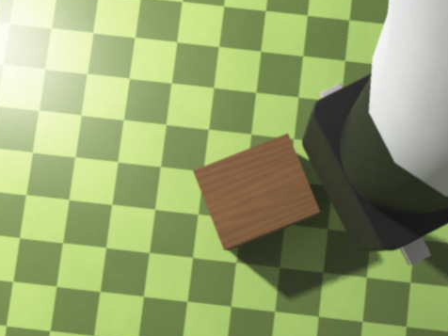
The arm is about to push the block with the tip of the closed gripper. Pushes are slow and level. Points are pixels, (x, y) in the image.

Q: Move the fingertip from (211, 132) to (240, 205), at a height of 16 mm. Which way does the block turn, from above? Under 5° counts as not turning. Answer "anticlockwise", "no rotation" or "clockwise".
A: anticlockwise
